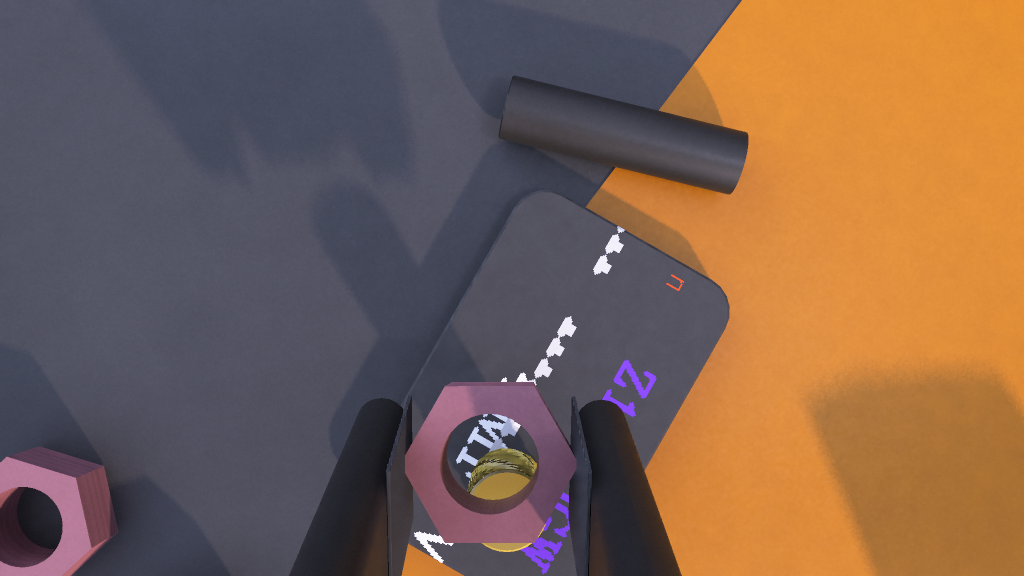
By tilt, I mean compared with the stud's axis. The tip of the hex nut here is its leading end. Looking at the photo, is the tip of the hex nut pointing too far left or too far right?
It's pointing too far right.
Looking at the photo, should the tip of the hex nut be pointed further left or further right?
It should be pointed further left.
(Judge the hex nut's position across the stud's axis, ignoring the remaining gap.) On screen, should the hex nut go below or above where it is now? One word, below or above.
below
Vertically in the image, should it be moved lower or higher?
Lower
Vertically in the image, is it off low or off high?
High
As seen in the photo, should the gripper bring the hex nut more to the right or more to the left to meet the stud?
It should bring it more to the right.
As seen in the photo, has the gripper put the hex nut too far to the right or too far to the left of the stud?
It has put it too far to the left.
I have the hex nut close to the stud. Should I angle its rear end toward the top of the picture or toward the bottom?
Bottom
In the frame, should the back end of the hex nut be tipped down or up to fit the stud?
down
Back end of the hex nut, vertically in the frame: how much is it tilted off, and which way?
2°, up
